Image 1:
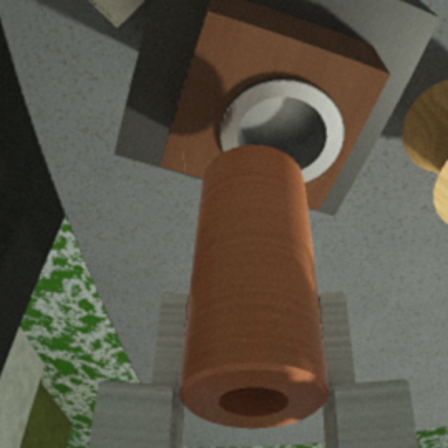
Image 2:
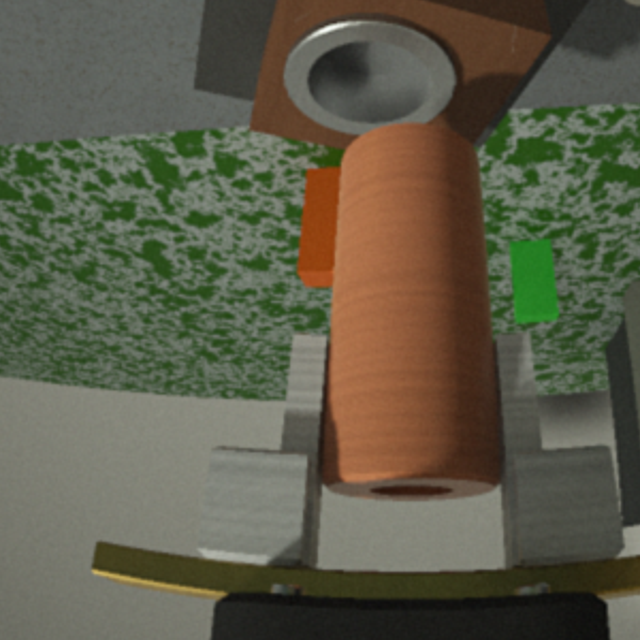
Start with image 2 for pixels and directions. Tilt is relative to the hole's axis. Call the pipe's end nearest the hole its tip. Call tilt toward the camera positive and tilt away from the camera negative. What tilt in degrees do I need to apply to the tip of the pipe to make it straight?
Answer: +3°
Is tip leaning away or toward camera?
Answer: away
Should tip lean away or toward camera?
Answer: toward
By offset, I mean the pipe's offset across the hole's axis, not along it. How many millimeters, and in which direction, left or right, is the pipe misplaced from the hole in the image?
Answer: 10.4 mm, right
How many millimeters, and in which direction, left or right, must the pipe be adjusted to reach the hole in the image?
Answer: 10.4 mm, left
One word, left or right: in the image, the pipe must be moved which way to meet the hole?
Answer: left
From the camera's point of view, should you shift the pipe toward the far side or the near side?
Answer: The far side
